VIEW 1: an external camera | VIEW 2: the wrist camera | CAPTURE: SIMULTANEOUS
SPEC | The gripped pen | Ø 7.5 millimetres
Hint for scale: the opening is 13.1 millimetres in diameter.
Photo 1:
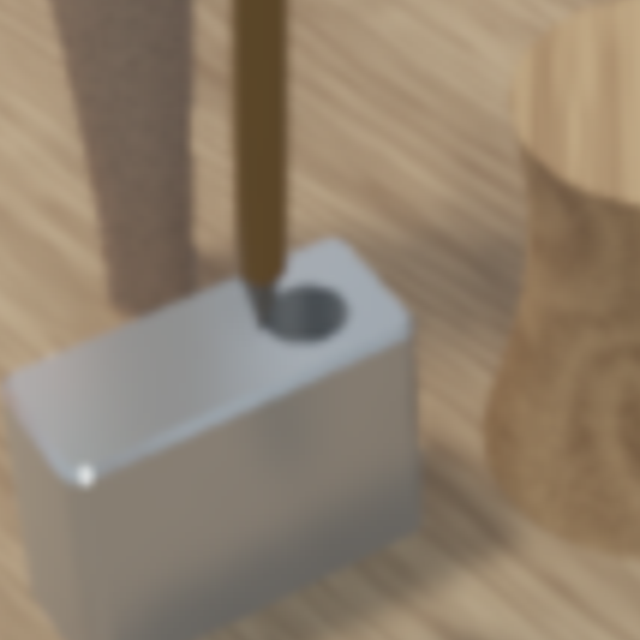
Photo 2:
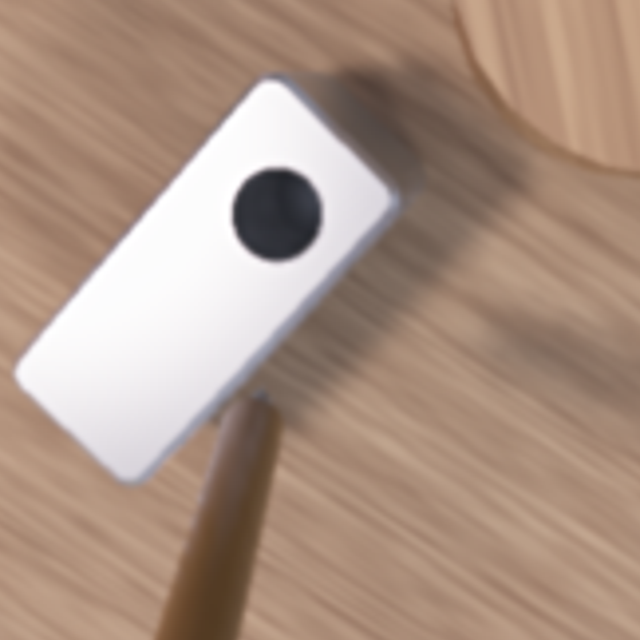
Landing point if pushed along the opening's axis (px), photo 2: (284, 369)
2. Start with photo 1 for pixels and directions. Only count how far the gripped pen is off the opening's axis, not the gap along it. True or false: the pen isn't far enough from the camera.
True
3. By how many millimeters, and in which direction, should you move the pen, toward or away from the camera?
19.8 mm away from the camera
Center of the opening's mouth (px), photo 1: (305, 314)
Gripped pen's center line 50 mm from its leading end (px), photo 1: (260, 95)
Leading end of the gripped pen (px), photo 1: (261, 330)
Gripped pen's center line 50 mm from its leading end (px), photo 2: (223, 540)
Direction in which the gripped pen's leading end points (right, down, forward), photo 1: [-0.15, 0.71, 0.69]
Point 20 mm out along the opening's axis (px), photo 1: (299, 215)
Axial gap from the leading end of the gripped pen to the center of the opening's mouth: 16.6 mm
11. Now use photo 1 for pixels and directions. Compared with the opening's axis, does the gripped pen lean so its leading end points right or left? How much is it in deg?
Left, 2.4°
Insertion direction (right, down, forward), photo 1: [-0.08, 0.80, 0.59]
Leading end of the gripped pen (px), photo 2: (263, 390)
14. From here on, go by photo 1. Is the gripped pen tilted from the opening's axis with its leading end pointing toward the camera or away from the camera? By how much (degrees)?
Away, 8.6°
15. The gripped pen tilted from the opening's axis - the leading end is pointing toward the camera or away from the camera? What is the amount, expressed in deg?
Away, 8.6°
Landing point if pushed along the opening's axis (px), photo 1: (268, 412)
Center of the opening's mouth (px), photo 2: (276, 214)
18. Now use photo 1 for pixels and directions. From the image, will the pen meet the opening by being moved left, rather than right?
No
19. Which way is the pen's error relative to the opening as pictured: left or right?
Left
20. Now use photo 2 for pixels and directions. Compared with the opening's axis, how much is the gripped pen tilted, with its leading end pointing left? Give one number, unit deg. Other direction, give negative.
5.4
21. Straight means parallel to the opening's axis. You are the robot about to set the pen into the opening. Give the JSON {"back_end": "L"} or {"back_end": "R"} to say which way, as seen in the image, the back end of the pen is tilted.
{"back_end": "R"}
